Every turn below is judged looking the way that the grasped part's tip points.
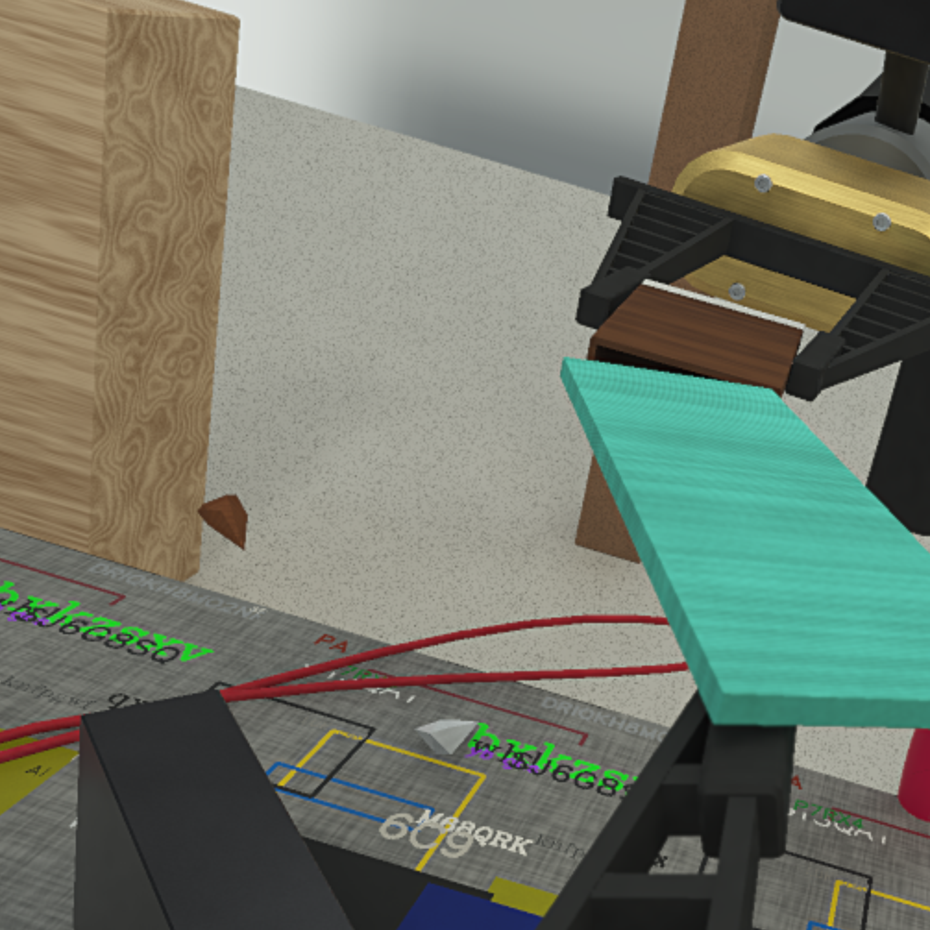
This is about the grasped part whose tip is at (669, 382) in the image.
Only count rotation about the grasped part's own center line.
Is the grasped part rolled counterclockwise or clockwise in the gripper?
Clockwise
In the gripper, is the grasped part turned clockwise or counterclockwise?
Clockwise
